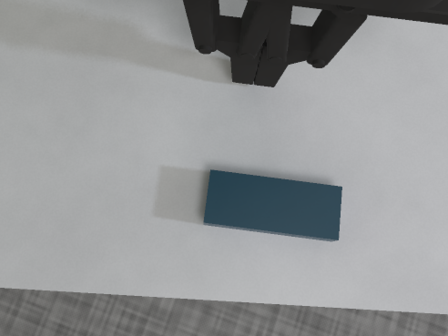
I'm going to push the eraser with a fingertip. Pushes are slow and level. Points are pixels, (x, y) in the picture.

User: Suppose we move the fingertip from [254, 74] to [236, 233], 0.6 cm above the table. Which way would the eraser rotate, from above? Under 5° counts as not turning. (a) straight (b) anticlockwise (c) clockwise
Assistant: b
